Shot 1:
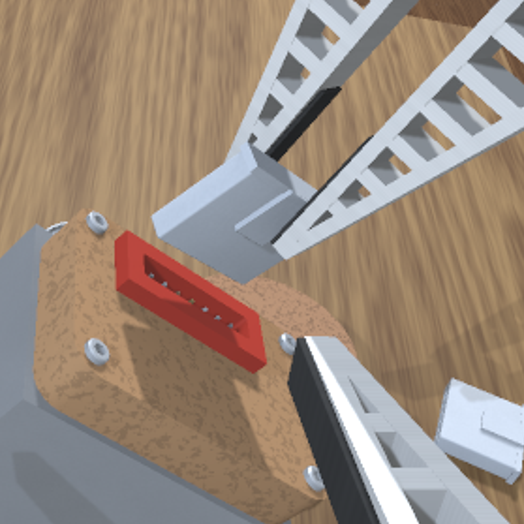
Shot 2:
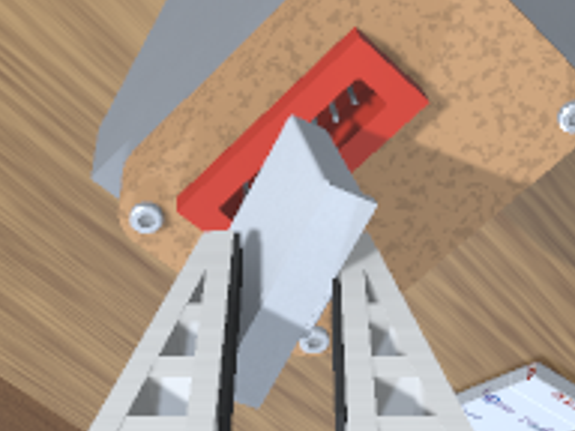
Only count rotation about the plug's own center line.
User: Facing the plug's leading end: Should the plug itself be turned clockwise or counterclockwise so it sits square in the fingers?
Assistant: clockwise
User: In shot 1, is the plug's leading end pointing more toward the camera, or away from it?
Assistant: away
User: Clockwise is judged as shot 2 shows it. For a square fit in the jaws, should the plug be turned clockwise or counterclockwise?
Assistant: counterclockwise
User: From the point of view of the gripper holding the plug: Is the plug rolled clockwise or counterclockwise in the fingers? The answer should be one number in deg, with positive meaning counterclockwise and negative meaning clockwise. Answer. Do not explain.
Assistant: -28
